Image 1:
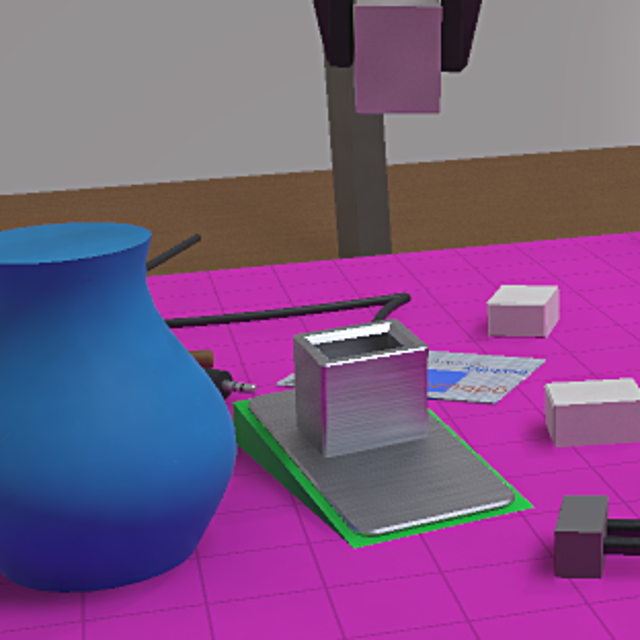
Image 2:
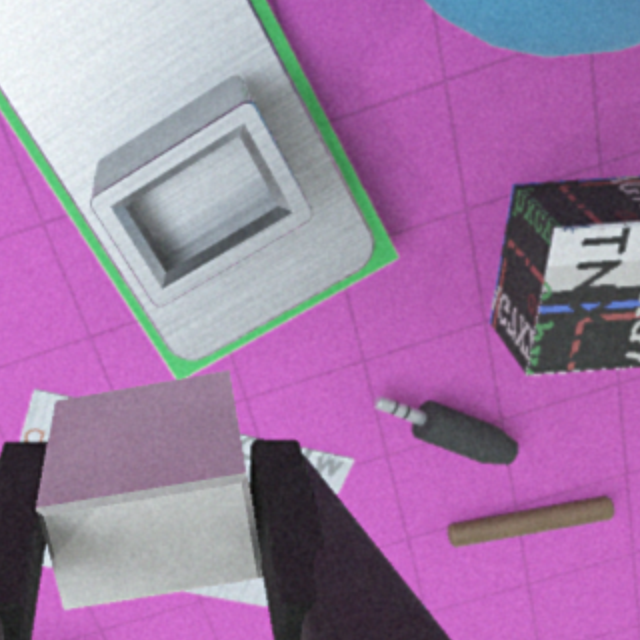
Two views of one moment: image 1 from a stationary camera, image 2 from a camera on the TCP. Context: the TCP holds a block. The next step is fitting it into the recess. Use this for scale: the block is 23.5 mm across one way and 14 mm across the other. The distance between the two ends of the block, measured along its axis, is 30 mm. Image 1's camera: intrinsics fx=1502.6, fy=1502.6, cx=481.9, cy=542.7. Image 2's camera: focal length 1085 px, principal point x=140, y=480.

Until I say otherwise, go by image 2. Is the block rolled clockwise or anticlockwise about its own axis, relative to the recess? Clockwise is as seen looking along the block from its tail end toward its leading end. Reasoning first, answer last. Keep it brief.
Across its leading end, its midline runs from x=72, y=443 to x=231, y=415
Matched to the recess, that would run from x=83, y=467 to x=221, y=390
So it's rolled about 21° clockwise
Answer: clockwise
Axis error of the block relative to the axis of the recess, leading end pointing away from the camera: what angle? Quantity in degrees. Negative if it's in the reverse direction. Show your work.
If it were straight, the block would be seen about 26° from end-on
It's seen about 26° from end-on
Its tail end leans 26 - 26 = 0°
Answer: 0
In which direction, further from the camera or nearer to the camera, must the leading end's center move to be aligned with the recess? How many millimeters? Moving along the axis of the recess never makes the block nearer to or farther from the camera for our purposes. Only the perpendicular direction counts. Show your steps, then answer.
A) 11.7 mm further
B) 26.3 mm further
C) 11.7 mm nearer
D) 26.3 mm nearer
Image 2: leading end at x=151, y=429, recess at x=201, y=209
Image 1: leading end at x=396, y=108, recess at x=360, y=340
Let g be the gap along the axis, d the offset away from image 2's camera, and s the offset to the right in image 2
s ≈ -10.6 mm
In image 2 it looks 27.4 mm out along the axis: 0.26 g + 0.96 d + 0.1 s = 27.4
In image 1 it looks 65.3 mm out along the axis: 0.92 g + 0.39 d + 0.03 s = 65.3
Solving: g = 66.4 mm, d = 11.7 mm
Answer: C
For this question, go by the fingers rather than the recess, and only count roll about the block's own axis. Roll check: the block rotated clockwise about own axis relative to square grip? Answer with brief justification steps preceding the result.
Across its leading end, its midline runs from x=72, y=443 to x=231, y=415
Square in the fingers, that would run from x=70, y=430 to x=232, y=429
So it's rolled about 10° anticlockwise
Answer: no
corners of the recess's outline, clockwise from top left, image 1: x=313, y=338, x=387, y=325, x=407, y=343, x=331, y=356
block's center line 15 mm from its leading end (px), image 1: x=396, y=54
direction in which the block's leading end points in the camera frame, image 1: [-0.03, 0.86, 0.51]
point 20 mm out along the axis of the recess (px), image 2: x=207, y=240
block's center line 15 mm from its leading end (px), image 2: x=151, y=482
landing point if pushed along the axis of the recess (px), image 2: x=150, y=275
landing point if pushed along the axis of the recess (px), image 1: x=397, y=326
